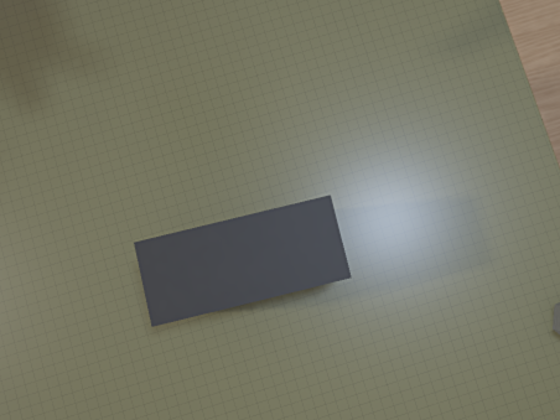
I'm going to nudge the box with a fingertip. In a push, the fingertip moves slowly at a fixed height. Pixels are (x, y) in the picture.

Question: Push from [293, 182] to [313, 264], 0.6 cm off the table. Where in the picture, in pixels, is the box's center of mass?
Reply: [250, 261]

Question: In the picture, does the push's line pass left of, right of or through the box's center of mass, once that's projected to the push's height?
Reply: Right of it

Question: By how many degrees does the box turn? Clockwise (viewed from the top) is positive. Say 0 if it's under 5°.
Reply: 30
